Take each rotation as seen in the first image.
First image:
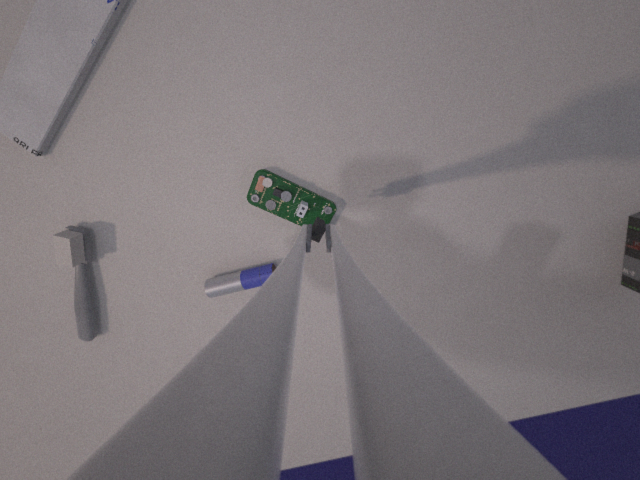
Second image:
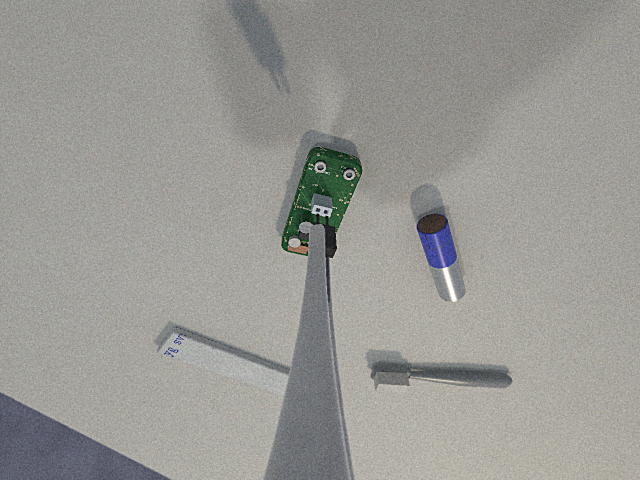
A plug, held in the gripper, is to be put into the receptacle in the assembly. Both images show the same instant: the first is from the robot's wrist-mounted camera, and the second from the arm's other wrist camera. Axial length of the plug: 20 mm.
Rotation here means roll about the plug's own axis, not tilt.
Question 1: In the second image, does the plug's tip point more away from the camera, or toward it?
away
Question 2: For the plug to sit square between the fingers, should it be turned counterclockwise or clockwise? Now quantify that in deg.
counterclockwise, 26°
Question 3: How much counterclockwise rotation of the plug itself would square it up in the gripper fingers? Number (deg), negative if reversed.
+26
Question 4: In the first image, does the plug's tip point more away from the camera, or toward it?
away
